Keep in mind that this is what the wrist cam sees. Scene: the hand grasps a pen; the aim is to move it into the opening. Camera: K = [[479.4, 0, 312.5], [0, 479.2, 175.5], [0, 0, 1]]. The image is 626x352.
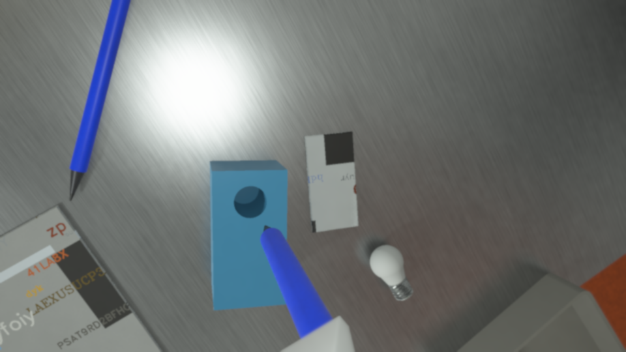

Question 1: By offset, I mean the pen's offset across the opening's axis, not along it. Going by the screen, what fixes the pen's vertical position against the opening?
Bring it lower
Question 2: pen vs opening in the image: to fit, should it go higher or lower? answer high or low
low
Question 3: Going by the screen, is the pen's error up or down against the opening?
The error is up on the screen.
